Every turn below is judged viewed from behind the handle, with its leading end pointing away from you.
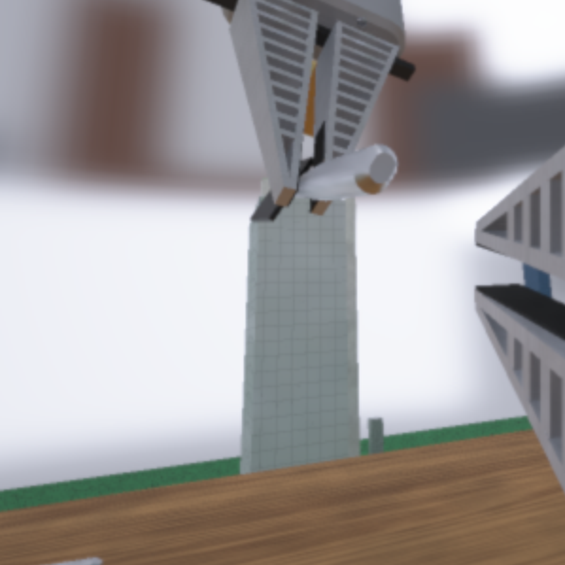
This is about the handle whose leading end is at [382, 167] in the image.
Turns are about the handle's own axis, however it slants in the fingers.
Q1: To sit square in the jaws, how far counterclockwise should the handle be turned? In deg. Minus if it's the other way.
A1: -20

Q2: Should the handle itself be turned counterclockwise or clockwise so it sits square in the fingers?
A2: clockwise
